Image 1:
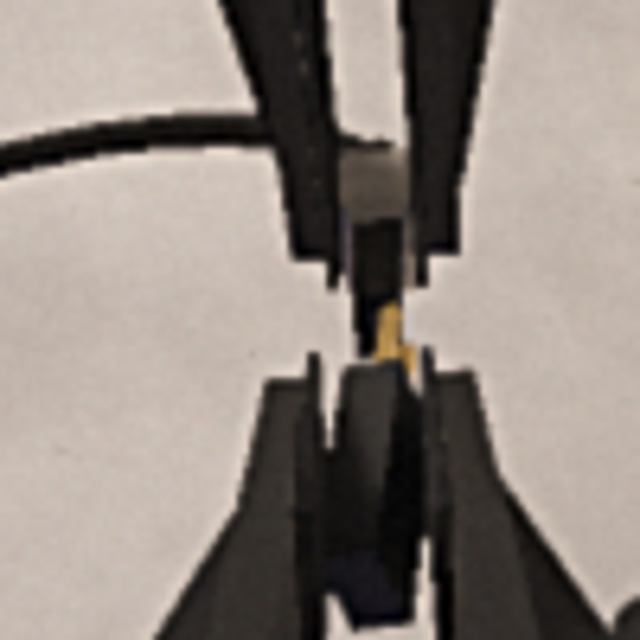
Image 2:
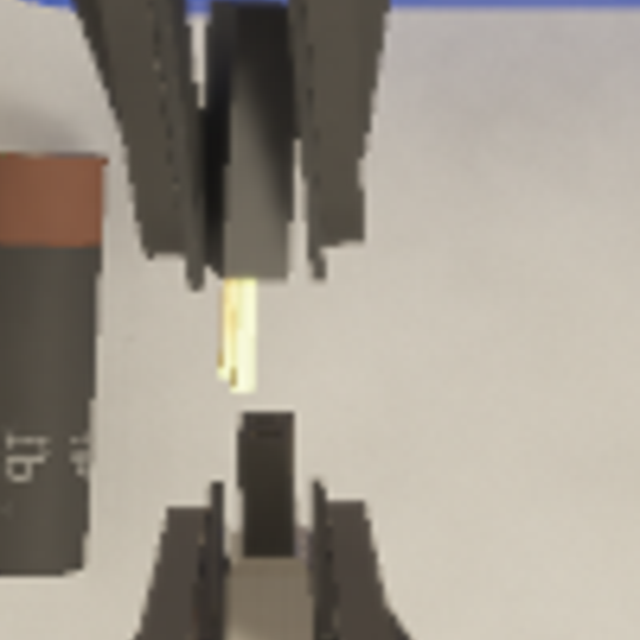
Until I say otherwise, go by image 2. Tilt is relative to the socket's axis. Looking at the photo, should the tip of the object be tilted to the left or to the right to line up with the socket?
To the right.
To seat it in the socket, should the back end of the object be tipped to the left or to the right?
left
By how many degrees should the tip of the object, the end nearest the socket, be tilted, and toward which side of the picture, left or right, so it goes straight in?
5.2° to the right
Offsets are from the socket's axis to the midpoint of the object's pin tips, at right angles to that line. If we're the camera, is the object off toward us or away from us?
toward us
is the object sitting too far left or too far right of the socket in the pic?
too far left
